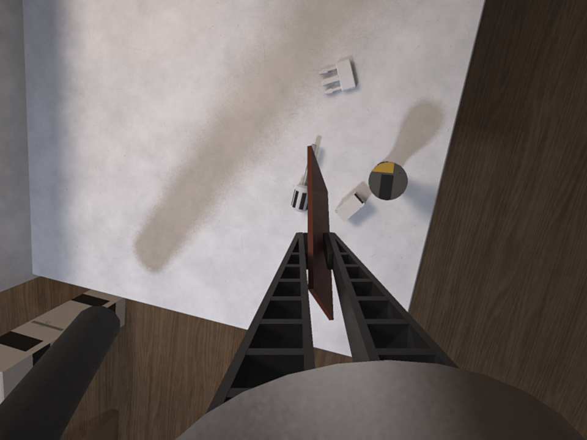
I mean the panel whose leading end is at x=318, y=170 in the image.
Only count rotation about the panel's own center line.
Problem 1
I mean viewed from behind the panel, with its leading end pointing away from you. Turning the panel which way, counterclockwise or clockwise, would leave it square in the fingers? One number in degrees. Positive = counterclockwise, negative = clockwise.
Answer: -17
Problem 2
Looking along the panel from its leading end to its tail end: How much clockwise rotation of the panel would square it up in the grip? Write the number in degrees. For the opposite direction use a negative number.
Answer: -17
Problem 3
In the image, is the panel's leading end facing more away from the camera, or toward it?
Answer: Away
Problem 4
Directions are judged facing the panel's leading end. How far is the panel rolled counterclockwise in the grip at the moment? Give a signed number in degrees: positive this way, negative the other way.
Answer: -17
